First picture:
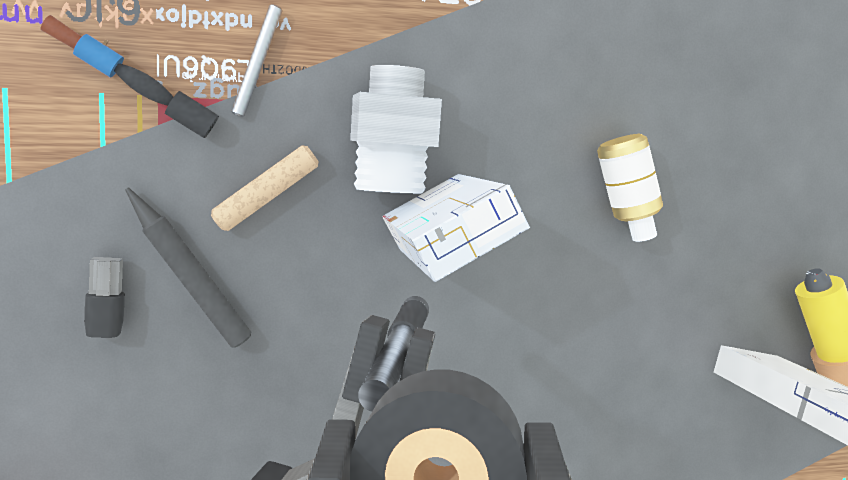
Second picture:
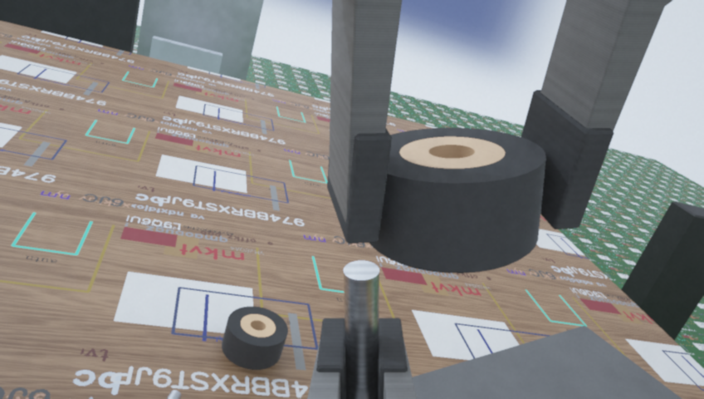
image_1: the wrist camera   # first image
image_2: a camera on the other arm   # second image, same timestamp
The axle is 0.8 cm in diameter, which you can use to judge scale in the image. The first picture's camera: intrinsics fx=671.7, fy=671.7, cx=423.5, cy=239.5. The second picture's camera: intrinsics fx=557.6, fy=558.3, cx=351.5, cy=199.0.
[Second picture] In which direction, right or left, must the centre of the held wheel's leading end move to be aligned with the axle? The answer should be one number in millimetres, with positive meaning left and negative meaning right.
18.5
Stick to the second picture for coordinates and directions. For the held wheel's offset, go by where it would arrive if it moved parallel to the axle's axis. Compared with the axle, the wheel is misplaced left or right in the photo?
Right
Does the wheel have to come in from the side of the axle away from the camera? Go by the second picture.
No
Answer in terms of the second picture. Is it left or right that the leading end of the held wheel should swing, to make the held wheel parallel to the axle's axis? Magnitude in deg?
2° left
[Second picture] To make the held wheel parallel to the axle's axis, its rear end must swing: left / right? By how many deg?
2° right
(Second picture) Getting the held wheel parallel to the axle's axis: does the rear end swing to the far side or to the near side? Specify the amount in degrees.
3° to the near side
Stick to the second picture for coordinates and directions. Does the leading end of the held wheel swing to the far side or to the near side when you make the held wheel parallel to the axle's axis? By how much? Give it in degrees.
3° to the far side
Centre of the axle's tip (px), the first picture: (374, 395)
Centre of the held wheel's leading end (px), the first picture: (443, 446)
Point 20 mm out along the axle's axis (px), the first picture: (359, 429)
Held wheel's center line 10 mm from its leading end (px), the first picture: (439, 464)
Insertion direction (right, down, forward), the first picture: [0.09, -0.12, 0.99]
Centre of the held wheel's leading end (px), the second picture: (449, 232)
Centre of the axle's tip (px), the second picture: (361, 270)
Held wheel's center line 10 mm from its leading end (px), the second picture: (450, 187)
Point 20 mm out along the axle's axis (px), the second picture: (361, 187)
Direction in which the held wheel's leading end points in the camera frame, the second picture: [0.04, 0.92, 0.38]
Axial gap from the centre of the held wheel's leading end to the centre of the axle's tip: 10.9 mm
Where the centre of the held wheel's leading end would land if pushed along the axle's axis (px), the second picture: (446, 276)
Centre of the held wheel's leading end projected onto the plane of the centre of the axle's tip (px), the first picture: (446, 427)
